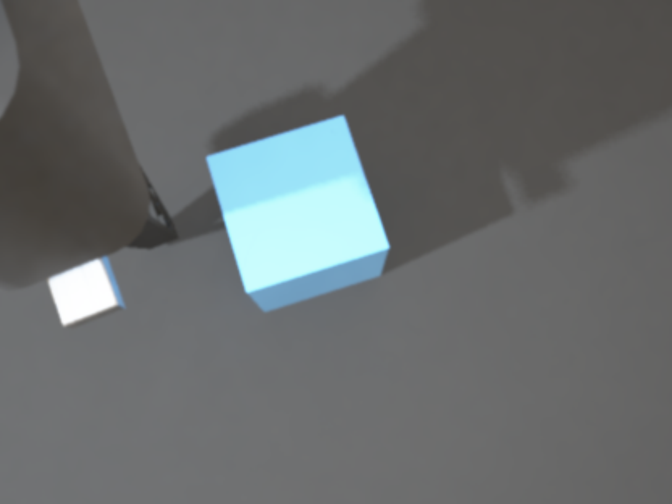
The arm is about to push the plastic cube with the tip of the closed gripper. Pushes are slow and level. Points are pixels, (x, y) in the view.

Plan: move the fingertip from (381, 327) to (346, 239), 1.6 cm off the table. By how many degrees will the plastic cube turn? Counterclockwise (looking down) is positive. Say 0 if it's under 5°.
20
